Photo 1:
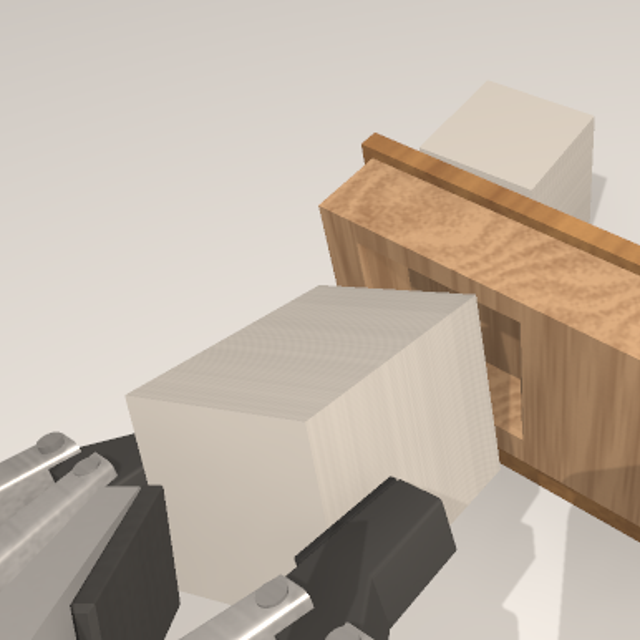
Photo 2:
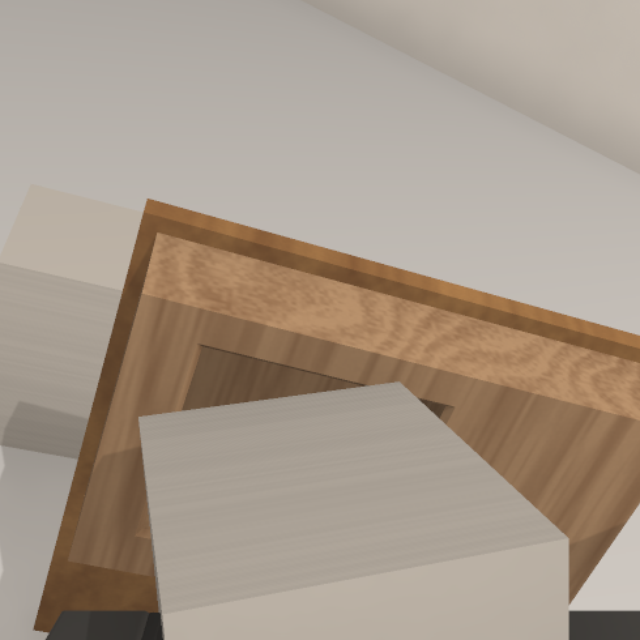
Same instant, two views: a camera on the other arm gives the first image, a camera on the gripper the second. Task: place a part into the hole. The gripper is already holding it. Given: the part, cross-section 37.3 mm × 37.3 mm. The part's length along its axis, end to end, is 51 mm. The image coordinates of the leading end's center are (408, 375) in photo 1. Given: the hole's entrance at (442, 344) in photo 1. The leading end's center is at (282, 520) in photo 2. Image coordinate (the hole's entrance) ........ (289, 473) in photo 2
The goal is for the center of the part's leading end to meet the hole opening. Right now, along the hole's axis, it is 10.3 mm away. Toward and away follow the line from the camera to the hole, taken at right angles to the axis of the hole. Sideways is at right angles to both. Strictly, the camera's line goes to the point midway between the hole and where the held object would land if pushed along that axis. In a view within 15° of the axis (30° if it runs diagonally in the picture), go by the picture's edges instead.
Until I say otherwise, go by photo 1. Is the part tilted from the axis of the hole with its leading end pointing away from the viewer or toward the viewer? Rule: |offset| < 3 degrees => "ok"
Away

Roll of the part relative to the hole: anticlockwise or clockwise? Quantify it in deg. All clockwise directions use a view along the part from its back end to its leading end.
Anticlockwise, 19 degrees

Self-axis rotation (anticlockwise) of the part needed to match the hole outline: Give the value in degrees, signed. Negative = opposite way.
-19
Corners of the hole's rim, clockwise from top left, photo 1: (361, 247), (515, 324), (519, 435), (383, 361)
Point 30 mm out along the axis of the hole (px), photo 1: (349, 449)
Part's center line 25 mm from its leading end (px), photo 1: (334, 434)
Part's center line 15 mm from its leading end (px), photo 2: (304, 570)
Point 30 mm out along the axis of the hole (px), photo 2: (289, 638)
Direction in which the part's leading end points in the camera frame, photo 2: [-0.26, -0.19, 0.95]
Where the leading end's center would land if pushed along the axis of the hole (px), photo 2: (282, 471)
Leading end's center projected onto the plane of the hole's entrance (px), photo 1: (438, 341)

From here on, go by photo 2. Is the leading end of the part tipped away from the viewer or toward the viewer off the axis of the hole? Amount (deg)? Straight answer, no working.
Away, 21 degrees

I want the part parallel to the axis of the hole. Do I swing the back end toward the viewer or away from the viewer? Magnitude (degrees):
Away, 21 degrees
